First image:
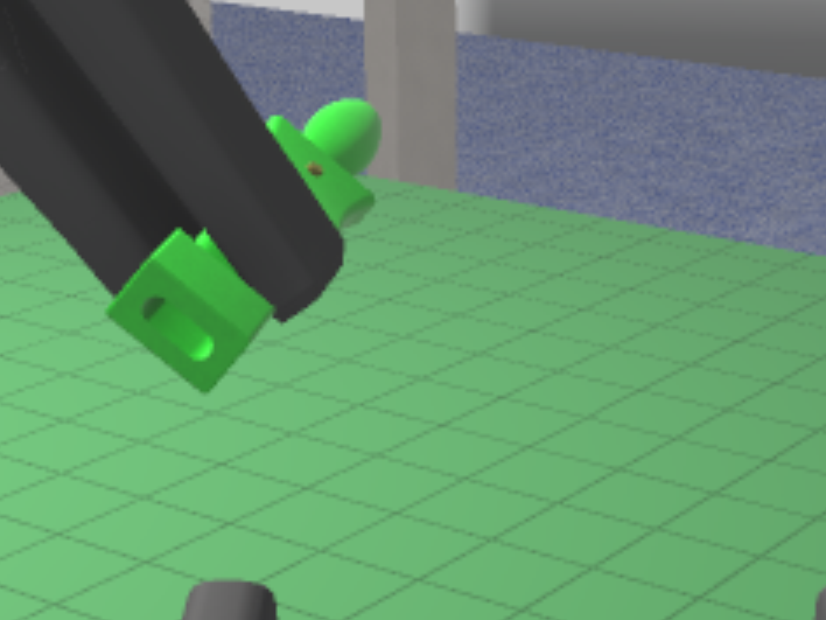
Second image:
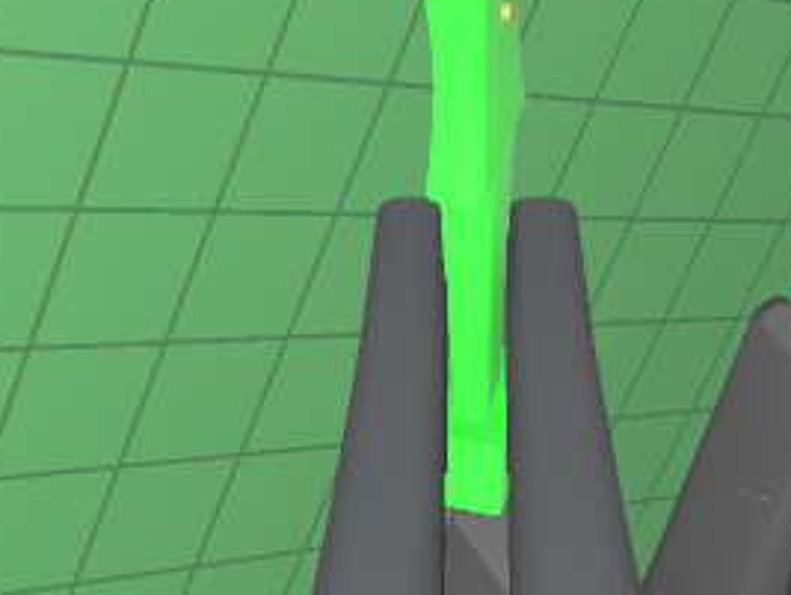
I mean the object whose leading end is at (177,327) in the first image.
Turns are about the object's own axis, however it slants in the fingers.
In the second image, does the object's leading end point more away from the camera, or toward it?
away

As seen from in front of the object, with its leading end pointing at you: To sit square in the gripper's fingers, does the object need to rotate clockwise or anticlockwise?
clockwise
